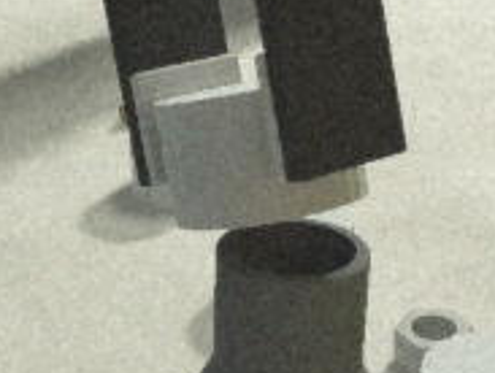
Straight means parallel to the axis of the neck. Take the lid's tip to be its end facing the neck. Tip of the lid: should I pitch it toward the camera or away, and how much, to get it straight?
Away, 15°
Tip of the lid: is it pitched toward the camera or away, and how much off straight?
Toward, 15°
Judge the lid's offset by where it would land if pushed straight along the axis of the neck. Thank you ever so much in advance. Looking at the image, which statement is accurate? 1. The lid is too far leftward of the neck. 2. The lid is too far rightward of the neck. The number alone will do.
1
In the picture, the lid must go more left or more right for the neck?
More right
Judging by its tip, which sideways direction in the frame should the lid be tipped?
Left
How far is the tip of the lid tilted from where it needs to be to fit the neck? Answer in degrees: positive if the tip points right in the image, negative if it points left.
+13°
